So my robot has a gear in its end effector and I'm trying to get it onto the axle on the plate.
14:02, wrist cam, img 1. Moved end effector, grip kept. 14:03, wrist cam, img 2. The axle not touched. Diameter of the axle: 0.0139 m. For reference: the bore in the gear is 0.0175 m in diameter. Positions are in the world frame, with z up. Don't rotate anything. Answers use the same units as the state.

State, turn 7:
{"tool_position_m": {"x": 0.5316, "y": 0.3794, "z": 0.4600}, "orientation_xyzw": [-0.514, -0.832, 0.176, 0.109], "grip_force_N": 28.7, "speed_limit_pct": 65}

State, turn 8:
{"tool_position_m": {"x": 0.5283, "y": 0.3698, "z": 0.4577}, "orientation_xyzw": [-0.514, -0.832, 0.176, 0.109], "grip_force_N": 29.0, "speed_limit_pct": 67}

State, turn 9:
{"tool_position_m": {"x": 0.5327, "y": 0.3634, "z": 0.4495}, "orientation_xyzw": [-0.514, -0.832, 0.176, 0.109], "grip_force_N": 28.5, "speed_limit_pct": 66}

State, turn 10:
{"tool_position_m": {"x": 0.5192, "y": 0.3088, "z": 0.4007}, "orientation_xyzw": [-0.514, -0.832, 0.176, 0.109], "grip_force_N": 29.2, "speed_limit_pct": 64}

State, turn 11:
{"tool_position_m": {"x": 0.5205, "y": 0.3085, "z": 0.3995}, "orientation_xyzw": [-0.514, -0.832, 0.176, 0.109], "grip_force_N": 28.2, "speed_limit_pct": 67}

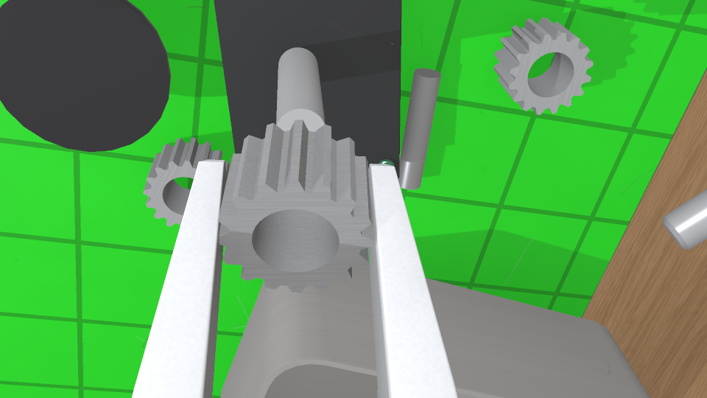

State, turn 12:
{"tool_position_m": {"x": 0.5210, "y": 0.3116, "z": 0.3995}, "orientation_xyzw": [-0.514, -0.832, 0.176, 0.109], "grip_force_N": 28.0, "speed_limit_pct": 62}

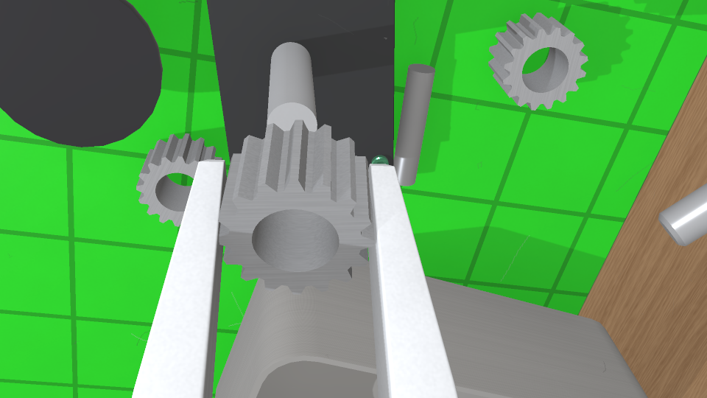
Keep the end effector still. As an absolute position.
{"x": 0.5210, "y": 0.3116, "z": 0.3995}
